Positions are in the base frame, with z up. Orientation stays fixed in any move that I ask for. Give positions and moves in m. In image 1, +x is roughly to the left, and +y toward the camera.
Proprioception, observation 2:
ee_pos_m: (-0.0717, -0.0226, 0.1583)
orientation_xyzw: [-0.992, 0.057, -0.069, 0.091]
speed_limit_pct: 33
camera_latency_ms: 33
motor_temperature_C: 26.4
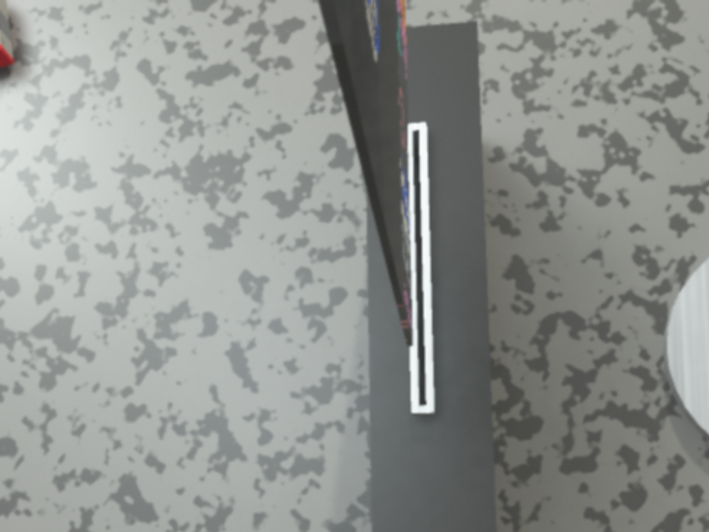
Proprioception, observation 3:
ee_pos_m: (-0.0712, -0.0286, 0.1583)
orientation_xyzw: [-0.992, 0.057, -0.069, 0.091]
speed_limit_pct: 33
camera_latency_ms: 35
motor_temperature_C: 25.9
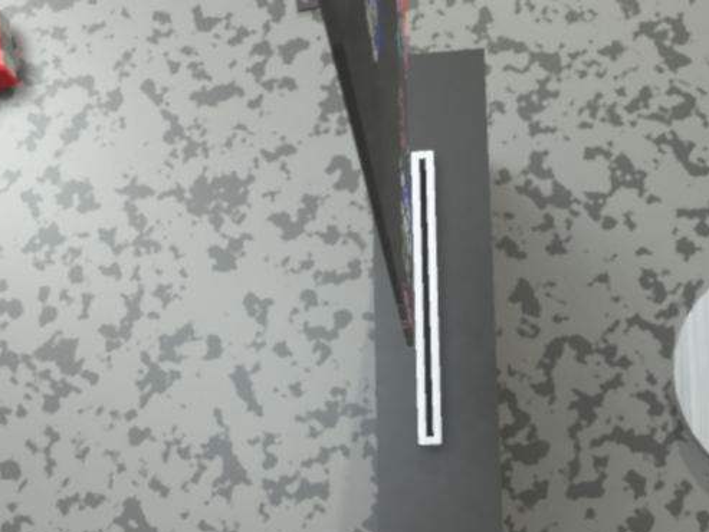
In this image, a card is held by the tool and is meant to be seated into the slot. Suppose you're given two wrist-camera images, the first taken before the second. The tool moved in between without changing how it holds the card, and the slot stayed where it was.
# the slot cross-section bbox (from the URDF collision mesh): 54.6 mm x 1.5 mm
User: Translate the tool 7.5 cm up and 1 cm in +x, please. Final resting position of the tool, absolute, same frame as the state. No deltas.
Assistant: (-0.0612, -0.0286, 0.2333)
